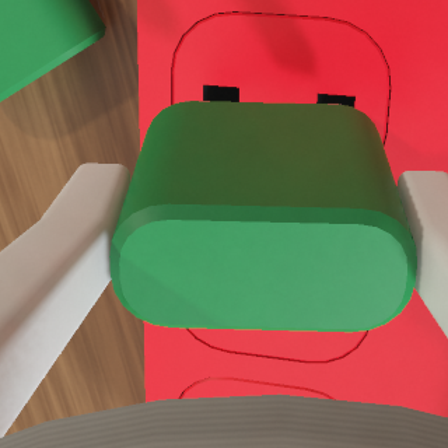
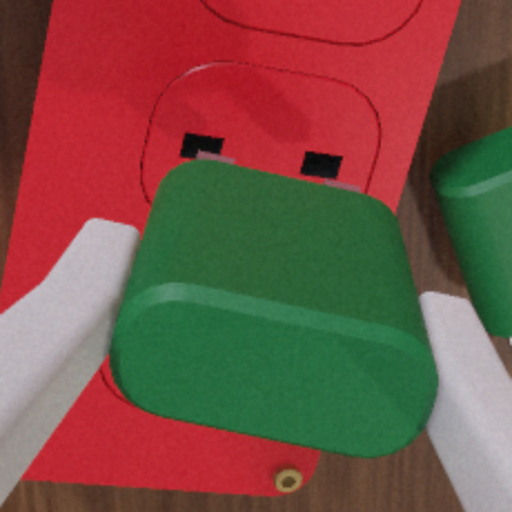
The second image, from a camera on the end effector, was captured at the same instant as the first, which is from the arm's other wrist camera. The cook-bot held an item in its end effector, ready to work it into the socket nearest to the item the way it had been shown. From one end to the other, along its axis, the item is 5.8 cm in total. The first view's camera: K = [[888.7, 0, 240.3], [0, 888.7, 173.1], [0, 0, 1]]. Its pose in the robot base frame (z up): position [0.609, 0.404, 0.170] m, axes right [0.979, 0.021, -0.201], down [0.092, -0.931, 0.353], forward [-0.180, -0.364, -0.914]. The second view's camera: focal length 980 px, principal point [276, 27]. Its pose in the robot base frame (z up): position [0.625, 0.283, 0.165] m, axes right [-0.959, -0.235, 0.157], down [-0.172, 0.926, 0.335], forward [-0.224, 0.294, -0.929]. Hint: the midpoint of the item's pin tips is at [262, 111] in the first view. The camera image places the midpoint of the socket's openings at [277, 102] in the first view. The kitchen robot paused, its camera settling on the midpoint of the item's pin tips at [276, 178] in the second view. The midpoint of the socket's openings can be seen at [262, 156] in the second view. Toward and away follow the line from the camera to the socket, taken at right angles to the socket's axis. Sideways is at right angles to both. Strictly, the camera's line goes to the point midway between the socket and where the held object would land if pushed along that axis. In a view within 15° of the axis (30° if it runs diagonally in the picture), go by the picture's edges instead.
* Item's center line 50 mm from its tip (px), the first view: [262, 245]
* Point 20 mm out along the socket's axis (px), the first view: [258, 135]
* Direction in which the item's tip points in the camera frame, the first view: [0.02, -0.41, 0.91]
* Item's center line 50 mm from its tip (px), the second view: [274, 341]
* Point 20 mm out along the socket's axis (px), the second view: [280, 214]
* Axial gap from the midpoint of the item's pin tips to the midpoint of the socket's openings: 7.1 mm
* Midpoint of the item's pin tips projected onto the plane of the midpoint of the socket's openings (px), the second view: [270, 159]
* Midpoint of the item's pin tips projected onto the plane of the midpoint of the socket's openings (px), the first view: [269, 100]

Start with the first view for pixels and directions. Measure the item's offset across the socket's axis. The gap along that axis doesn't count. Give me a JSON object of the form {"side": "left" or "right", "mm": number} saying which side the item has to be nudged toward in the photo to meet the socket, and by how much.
{"side": "right", "mm": 1.5}

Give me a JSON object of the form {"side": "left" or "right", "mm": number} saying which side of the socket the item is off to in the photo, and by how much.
{"side": "left", "mm": 1.5}

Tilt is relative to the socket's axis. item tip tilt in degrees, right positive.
-11

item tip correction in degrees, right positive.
11

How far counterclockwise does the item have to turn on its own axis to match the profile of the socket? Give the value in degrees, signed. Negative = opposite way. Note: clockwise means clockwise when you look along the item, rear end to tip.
0
